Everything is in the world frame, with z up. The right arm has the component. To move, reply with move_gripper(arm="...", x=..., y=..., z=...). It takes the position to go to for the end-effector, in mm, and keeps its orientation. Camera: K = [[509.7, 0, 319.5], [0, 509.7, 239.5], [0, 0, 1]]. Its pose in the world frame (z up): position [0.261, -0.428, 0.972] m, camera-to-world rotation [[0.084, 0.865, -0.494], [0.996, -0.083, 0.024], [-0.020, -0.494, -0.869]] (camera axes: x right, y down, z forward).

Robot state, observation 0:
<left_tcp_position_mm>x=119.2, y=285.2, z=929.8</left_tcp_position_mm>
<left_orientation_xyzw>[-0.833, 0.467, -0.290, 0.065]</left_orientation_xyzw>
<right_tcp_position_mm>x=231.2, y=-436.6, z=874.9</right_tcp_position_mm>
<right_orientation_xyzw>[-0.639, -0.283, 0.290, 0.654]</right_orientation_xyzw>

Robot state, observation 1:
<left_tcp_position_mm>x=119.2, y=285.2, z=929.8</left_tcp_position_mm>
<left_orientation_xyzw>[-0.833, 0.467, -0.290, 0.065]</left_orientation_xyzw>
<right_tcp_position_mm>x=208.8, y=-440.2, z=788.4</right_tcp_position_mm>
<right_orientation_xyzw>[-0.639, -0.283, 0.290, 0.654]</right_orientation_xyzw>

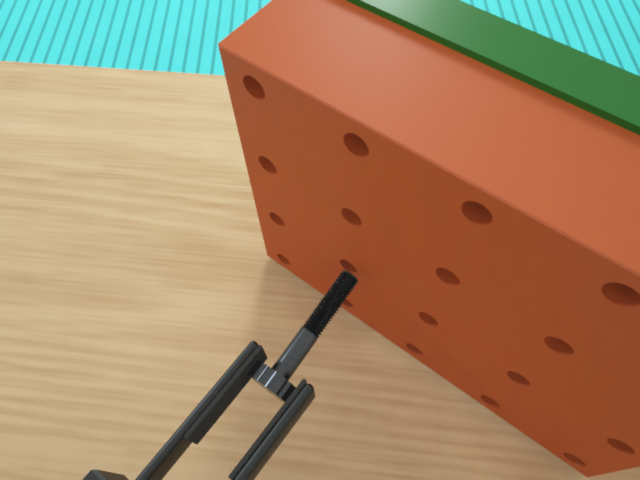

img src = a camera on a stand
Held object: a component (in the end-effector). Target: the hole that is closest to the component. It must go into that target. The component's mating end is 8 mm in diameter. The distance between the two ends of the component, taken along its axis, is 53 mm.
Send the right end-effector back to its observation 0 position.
move_gripper(arm="right", x=231.2, y=-436.6, z=874.9)
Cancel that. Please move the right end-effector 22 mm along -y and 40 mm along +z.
move_gripper(arm="right", x=208.8, y=-462.2, z=828.4)
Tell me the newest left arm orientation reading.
[-0.833, 0.467, -0.290, 0.065]
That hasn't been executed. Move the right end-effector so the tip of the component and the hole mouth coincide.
move_gripper(arm="right", x=204.6, y=-440.5, z=788.4)
